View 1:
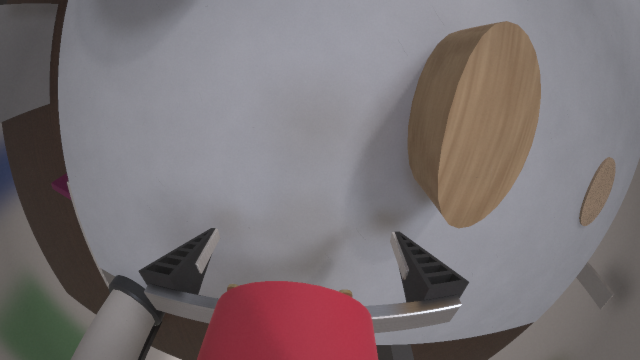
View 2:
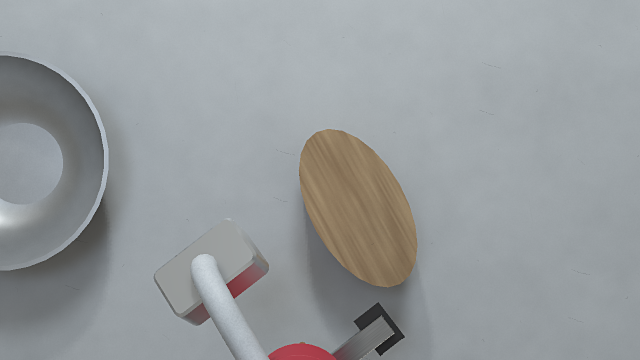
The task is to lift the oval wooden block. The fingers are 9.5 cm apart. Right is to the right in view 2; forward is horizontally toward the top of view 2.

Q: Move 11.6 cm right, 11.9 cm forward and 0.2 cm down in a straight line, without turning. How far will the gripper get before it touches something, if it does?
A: About 3.0 cm
